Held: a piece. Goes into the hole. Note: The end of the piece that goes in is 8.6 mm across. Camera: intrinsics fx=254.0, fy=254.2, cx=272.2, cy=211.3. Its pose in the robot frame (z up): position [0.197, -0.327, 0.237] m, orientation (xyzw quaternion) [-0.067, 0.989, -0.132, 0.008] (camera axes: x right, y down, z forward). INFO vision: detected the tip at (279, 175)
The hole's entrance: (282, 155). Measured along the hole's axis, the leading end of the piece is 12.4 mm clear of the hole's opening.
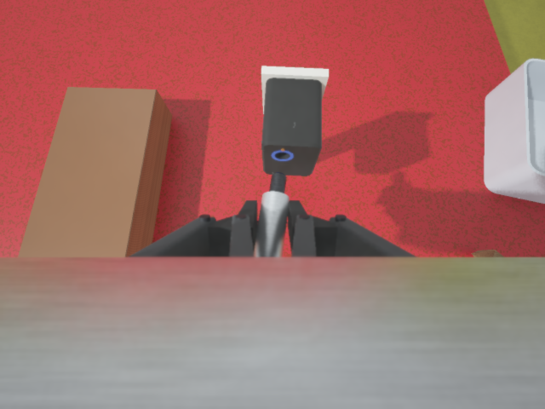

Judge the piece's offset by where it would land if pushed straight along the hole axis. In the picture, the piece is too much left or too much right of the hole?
Too much left

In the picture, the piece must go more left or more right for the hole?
More right

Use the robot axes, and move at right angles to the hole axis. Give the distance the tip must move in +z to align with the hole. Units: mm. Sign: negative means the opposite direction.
-1

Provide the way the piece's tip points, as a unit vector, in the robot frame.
[0.00, -0.99, -0.11]

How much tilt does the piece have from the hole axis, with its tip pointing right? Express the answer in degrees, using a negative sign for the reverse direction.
5

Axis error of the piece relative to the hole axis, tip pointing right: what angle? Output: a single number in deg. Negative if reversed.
5

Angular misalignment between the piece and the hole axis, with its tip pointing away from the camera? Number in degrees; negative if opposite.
6

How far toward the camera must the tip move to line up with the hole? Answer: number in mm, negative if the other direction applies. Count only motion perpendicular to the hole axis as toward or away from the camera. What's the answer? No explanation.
-1

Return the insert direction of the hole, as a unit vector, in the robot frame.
[0.08, -1.00, 0.00]

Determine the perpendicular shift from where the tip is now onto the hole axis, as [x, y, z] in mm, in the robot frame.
[-1.2, -0.1, -1.2]

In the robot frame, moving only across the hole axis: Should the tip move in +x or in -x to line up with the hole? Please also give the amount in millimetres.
-x, 1 mm
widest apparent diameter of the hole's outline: 16 px
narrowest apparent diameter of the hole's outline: 7 px
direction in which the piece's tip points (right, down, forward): [0.14, -0.92, 0.36]
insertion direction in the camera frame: [0.05, -0.96, 0.26]
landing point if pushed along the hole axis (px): (280, 154)
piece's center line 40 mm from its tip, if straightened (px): (275, 246)
